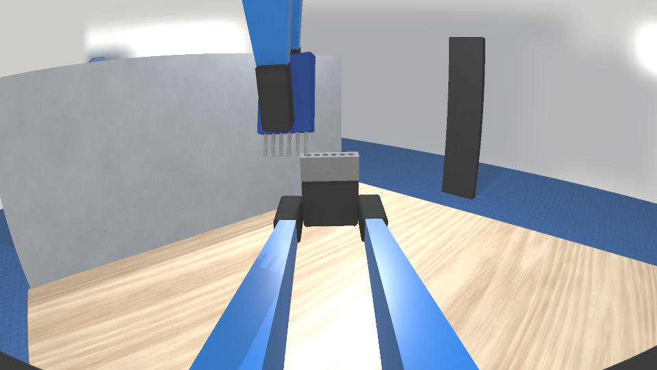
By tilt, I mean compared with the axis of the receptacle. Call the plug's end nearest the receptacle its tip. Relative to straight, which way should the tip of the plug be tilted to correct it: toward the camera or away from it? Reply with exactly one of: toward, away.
away

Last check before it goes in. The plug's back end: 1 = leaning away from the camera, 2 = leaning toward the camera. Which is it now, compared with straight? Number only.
1

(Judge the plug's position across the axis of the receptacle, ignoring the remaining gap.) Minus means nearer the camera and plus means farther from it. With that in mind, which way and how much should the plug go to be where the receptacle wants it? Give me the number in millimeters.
+6.4 mm

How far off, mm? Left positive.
12.9 mm

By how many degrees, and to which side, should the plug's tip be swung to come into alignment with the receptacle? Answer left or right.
2.6 degrees, right

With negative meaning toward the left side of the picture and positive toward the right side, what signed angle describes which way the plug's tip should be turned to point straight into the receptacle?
+2.6°

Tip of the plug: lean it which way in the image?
Right
